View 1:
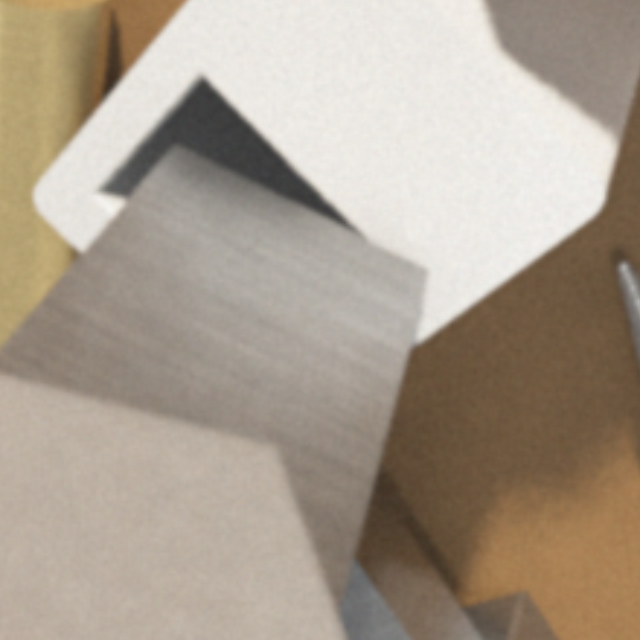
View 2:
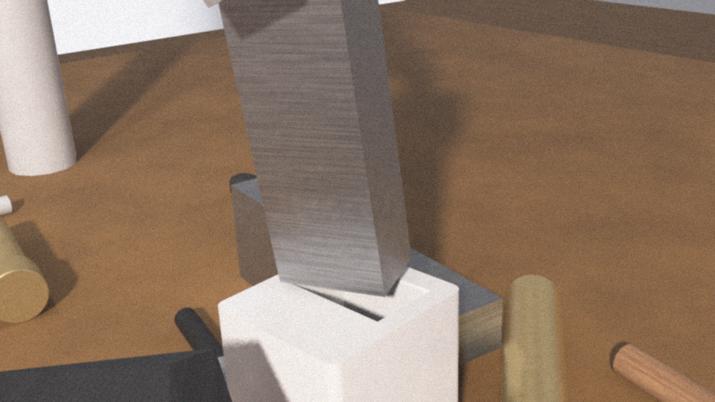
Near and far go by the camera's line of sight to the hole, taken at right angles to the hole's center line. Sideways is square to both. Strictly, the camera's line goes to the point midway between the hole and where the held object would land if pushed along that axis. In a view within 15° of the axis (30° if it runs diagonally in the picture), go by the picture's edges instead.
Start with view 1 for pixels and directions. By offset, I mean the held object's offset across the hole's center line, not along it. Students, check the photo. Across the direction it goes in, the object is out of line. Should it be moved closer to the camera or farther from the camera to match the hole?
Closer
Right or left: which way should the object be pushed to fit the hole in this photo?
It should be pushed to the left.
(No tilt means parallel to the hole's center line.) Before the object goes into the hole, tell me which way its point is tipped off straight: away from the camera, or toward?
Away
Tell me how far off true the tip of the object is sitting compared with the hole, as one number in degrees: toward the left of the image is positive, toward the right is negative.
2°
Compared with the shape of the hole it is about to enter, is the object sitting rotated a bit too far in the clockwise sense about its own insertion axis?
No
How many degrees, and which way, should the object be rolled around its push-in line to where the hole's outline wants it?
19° clockwise.
